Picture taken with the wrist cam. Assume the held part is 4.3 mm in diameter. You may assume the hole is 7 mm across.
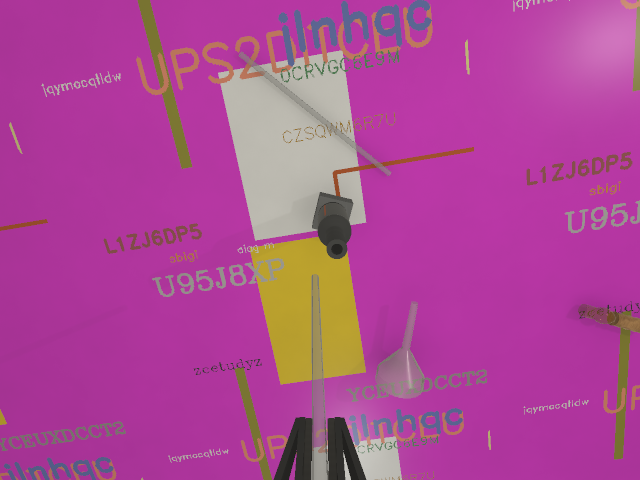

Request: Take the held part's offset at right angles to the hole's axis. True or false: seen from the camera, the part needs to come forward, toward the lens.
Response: True
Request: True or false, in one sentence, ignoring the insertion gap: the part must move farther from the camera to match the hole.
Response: False, it must not move farther from the camera.
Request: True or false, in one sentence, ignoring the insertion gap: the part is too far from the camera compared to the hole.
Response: True, it is too far from the camera.
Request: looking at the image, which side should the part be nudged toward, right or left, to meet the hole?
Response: right
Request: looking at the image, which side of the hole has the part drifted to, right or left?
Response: left
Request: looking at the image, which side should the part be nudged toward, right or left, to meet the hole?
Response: right
